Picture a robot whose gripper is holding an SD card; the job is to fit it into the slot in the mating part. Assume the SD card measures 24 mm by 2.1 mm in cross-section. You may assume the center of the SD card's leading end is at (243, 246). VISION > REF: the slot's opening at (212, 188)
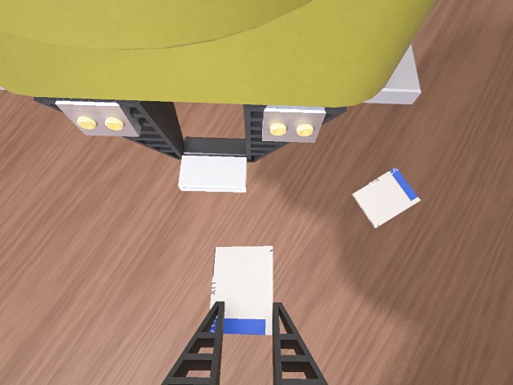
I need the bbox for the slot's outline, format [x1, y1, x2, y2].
[182, 186, 242, 190]
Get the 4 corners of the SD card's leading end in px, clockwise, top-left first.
(214, 247), (272, 245), (273, 246), (216, 248)
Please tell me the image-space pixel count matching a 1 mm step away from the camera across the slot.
0.9
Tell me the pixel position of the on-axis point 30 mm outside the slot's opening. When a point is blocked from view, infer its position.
(206, 260)
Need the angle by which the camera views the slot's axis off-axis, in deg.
67.7 deg
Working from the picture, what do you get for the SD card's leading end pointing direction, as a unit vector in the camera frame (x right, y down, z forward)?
[0.02, -0.93, 0.38]
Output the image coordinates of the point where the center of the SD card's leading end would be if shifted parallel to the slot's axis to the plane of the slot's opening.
(245, 193)
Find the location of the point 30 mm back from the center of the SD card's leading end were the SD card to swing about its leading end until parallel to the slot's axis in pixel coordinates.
(240, 328)
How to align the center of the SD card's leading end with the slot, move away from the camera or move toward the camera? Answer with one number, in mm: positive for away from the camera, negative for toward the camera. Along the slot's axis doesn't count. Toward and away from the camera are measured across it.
-3
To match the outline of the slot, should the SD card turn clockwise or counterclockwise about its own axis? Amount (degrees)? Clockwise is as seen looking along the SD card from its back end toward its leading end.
Clockwise, 13.6 deg
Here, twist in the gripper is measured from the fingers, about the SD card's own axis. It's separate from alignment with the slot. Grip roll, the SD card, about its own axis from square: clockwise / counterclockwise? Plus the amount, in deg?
Counterclockwise, 13.6 deg
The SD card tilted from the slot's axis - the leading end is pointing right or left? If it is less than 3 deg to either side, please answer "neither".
neither
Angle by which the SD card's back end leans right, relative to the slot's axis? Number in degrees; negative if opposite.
-0.1
